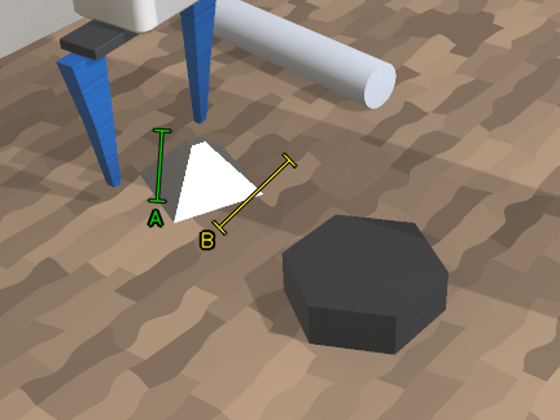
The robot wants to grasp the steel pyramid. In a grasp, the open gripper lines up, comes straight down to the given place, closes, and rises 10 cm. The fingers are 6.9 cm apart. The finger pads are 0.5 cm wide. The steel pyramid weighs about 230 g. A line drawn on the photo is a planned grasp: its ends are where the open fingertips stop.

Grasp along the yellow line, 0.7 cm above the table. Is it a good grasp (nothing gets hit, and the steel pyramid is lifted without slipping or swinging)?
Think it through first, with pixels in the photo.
Open fingertips: [219, 227] and [289, 160]
Way in: clear.
Between the pads: nothing. They close 0.7 cm short of it.
Answer: No.
